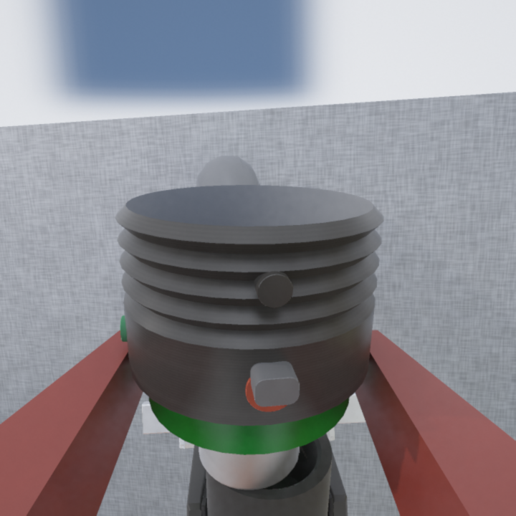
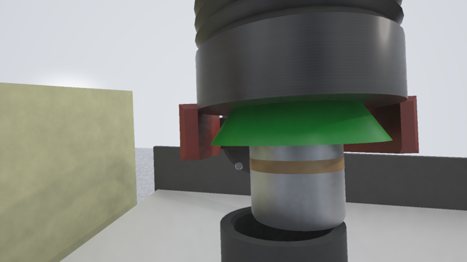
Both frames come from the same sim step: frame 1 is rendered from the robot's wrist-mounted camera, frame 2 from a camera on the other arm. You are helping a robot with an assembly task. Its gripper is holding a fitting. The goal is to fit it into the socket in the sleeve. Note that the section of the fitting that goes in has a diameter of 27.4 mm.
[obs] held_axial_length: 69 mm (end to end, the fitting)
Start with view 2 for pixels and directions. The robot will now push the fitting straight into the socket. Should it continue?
No. Move the fitting 4.9 mm left and 3.5 mm closer to the camera. Then guide it straight in.
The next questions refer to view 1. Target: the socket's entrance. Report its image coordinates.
(268, 445)
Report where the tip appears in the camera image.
(249, 450)
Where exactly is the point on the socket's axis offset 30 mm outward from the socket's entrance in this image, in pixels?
(270, 352)
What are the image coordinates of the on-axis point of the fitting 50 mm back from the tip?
(249, 280)
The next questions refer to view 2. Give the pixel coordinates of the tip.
(297, 215)
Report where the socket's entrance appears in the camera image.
(280, 220)
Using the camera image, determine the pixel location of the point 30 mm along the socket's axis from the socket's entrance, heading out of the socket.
(276, 118)
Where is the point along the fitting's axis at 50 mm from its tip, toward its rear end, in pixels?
(290, 51)
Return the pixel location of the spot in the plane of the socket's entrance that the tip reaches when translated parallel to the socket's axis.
(297, 217)
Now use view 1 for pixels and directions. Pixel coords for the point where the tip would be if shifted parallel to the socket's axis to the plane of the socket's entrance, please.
(249, 452)
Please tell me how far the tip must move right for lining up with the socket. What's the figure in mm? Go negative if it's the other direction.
+5.4
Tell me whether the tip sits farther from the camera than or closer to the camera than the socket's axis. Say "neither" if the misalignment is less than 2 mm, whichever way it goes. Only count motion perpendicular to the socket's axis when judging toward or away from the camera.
closer
